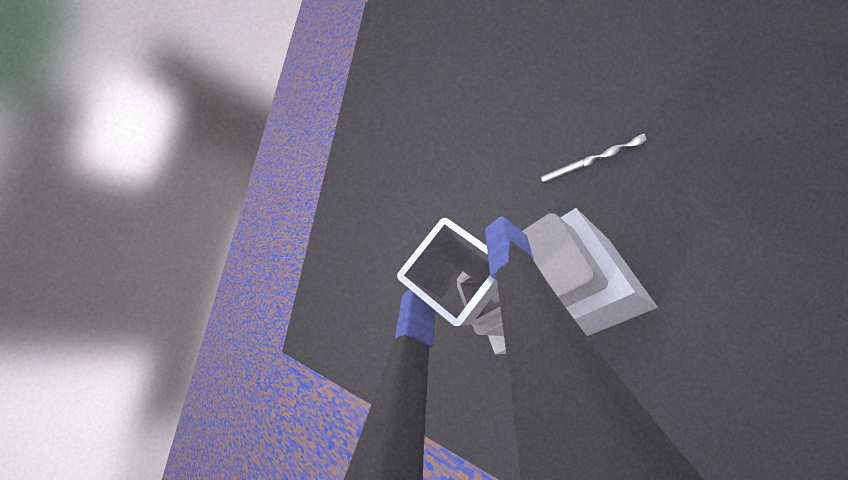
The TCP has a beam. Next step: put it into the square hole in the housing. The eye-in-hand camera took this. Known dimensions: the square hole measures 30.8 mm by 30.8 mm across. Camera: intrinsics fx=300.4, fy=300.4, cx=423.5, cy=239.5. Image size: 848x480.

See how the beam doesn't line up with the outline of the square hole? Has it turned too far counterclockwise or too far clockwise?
counterclockwise

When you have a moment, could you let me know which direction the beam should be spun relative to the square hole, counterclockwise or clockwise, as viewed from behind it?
Clockwise

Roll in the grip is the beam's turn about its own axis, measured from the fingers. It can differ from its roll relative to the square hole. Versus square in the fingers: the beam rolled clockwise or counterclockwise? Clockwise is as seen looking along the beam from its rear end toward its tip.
counterclockwise

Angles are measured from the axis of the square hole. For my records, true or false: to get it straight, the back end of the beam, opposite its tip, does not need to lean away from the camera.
False

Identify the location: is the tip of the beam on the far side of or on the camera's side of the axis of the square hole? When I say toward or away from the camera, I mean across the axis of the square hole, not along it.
far side

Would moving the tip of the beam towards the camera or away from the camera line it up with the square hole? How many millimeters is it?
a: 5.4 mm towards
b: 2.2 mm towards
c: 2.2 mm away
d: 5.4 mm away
a
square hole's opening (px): (482, 292)
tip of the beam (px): (466, 295)
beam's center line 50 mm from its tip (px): (461, 287)
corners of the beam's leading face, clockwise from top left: (462, 266), (496, 292), (470, 326), (437, 298)
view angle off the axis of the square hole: 34°
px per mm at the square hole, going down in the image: 1.4
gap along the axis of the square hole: 10.9 mm
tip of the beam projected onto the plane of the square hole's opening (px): (474, 297)
